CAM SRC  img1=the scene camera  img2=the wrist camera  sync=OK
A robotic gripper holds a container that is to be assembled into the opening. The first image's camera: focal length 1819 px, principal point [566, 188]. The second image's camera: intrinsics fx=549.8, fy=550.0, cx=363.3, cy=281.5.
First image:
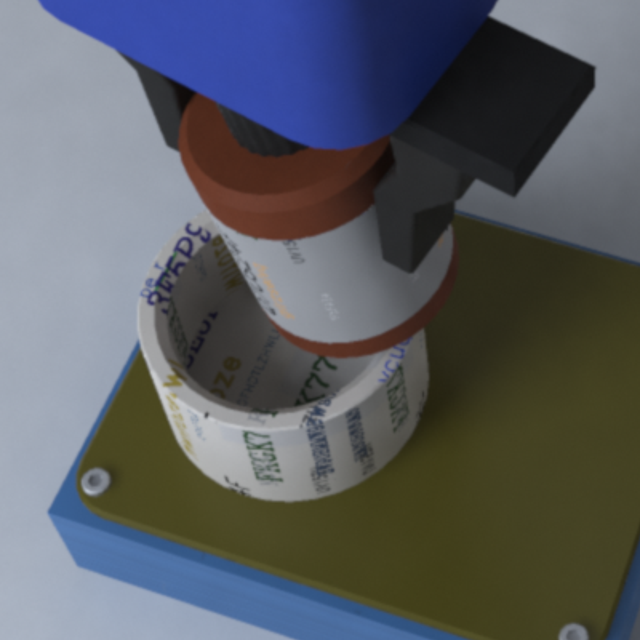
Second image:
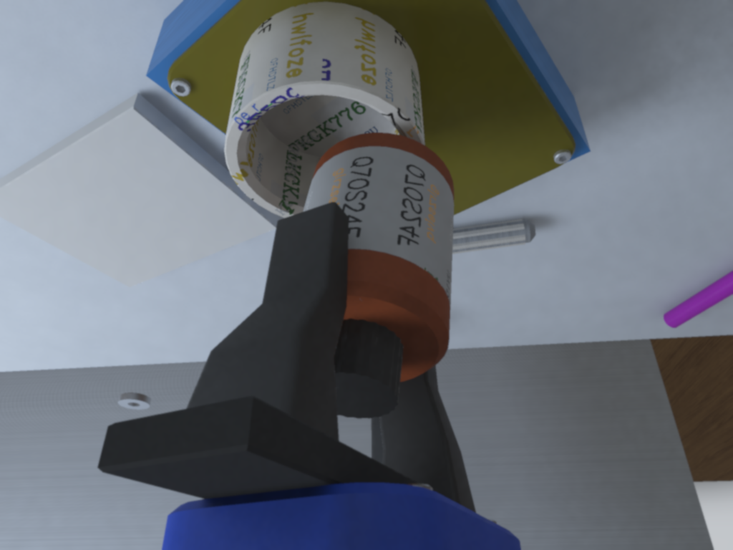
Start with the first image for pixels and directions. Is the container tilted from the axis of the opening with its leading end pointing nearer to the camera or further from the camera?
nearer
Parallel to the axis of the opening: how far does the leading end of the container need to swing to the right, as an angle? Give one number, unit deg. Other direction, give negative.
-9
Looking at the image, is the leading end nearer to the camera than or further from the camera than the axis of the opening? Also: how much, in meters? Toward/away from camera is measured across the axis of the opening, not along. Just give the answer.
further, 0.0002 m
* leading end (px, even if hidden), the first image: [362, 275]
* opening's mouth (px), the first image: [278, 302]
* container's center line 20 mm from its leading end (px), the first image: [333, 214]
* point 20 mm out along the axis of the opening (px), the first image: [264, 245]
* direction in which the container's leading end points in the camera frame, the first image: [0.16, 0.57, 0.80]
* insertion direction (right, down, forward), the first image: [-0.01, 0.55, 0.83]
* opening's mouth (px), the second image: [325, 165]
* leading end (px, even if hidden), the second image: [383, 187]
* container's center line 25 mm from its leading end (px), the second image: [372, 257]
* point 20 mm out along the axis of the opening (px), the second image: [322, 226]
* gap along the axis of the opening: 0.0030 m
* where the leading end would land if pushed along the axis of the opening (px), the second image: [383, 178]
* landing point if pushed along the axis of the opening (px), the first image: [363, 284]
